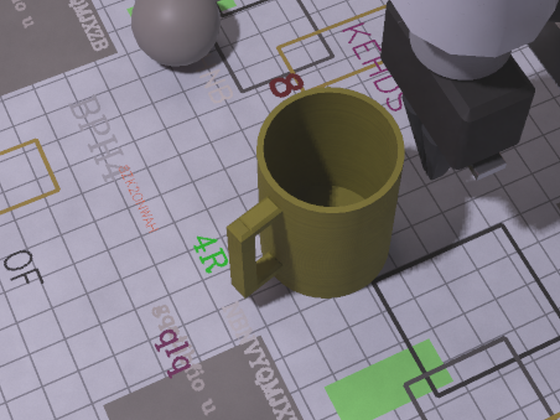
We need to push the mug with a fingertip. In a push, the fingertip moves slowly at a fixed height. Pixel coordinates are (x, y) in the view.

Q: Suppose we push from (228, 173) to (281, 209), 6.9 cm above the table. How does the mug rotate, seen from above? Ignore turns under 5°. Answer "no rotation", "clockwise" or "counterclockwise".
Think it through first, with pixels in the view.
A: In the view, it goes mostly right.
The center of mass is at (318, 209). Projected to the push's height, it's at (320, 187).
The push's line passes below the center of mass.
Pushing right, below the center of mass, turns it counterclockwise.
Answer: counterclockwise
